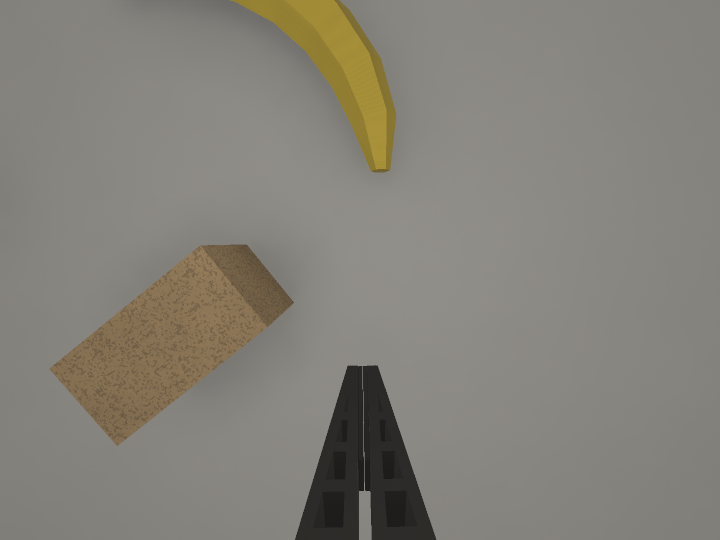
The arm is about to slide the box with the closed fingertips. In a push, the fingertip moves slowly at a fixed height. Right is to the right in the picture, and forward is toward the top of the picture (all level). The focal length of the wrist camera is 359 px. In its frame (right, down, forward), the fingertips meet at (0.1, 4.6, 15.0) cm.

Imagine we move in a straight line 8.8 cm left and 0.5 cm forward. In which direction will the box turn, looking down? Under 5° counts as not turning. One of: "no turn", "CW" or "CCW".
CW

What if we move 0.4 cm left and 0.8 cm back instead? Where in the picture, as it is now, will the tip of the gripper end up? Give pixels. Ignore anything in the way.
(352, 398)

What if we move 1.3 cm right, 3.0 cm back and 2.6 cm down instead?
(388, 418)

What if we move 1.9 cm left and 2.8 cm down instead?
(323, 357)

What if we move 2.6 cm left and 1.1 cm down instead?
(304, 369)
